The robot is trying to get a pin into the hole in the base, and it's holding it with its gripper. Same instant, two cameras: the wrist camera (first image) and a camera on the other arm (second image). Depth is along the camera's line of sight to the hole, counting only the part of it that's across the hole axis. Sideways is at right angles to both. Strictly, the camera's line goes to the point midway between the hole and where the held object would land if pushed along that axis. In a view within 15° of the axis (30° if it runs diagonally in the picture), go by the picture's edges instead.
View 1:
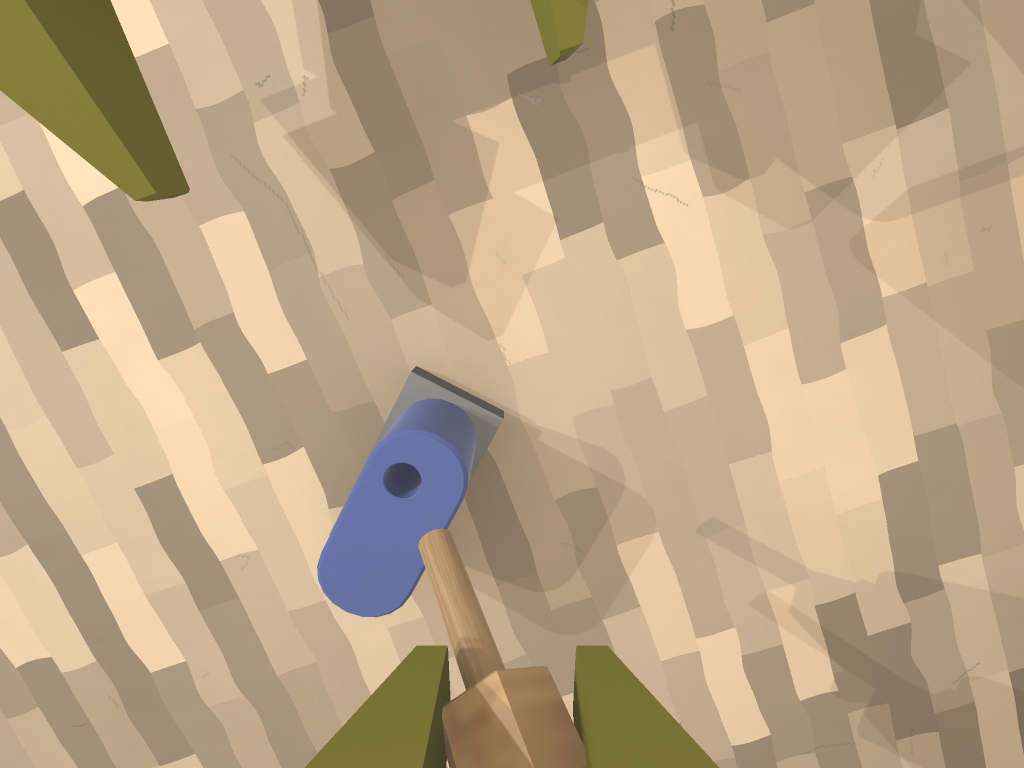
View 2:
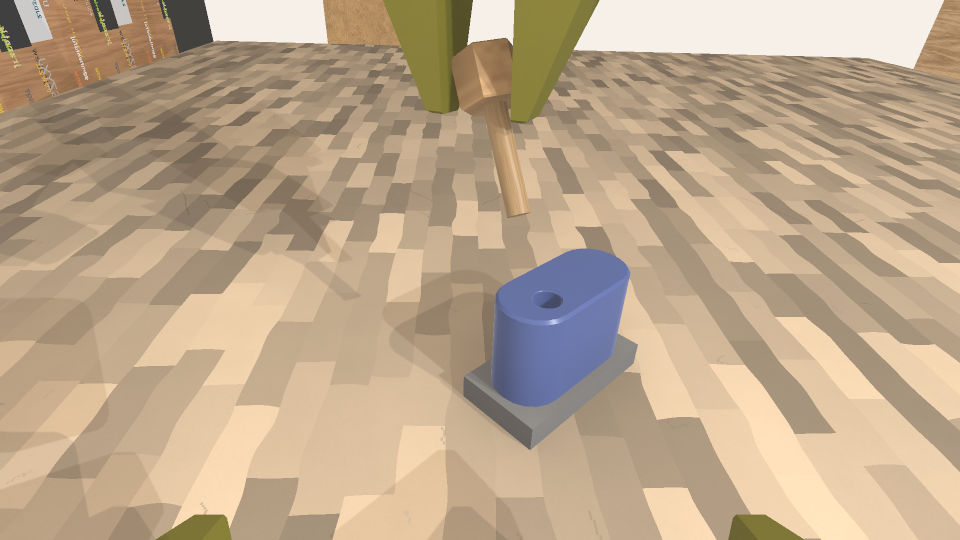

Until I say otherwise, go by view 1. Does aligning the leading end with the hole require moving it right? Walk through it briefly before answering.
Leading end at (435, 541), hole at (402, 481)
Gap along the axis ≈ 24.9 mm
Pushed straight in, it lands at (449, 491)
Its miss has a component of 47.4 px right
Scale that way ≈ 4.11 px/mm
Offset = 47.4 / 4.11 = 11.5 mm
=> No
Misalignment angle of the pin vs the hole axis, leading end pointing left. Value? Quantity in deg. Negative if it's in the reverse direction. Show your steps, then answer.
Leading end at (435, 541)
30 mm back along its center line: (488, 686)
If it were straight, that would be at (407, 641)
The difference has a component of 98.8 px right
At about 6.51 px/mm, that's 98.8 / 6.51 = 15.2 mm
Its back end leans asin(15.2 / 30) = 30° that way, so its leading end points left
=> 30
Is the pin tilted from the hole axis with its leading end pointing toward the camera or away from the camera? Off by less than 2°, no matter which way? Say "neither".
Toward
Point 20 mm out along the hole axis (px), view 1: (383, 517)
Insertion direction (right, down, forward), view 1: [0.00, -0.20, 0.98]
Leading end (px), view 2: (518, 215)
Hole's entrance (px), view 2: (547, 299)
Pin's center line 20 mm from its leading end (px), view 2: (503, 147)
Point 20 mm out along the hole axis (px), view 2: (554, 241)
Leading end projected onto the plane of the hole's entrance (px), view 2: (513, 287)
